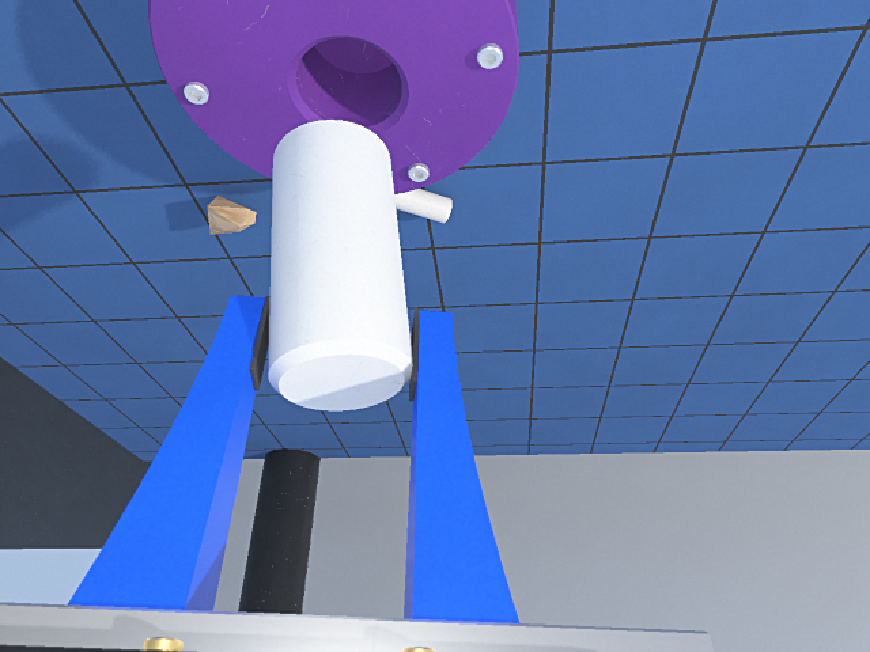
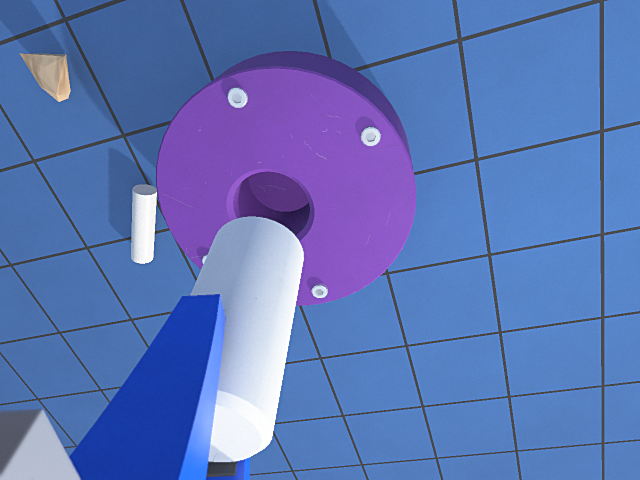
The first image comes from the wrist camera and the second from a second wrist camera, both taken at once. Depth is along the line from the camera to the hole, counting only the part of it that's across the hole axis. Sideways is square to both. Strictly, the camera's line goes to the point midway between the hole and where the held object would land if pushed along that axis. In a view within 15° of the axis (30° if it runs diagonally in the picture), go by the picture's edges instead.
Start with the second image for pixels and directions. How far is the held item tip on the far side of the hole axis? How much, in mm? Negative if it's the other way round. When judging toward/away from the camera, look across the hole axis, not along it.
-2.2

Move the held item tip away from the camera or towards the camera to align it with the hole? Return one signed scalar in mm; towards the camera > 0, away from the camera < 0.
-2.2

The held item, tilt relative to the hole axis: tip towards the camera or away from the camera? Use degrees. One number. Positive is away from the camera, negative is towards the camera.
-7

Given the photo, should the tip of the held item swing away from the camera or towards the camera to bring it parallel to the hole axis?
Away

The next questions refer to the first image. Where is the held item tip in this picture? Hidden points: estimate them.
x=332, y=160

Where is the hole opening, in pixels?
x=348, y=90

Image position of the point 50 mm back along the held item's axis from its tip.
x=340, y=330

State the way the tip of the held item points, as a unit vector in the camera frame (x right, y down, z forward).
[-0.11, -0.85, 0.52]

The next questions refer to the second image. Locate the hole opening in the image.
x=270, y=210

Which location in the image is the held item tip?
x=259, y=249

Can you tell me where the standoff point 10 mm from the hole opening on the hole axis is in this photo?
x=265, y=222

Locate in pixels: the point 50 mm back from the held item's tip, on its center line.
x=220, y=383

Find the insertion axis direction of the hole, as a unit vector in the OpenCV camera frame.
[0.10, -0.51, 0.86]

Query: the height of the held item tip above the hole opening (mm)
30.1 mm

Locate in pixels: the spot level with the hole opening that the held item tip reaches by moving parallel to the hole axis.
x=276, y=207

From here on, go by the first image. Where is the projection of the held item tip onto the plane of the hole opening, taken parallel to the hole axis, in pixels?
x=344, y=82
